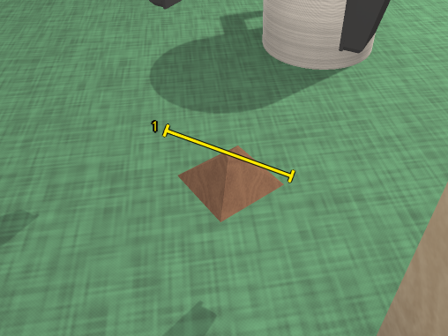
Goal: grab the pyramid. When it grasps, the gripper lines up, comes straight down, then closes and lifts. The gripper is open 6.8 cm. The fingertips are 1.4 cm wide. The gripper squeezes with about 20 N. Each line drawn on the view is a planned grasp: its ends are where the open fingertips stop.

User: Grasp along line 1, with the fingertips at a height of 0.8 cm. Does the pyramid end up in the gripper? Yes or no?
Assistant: No
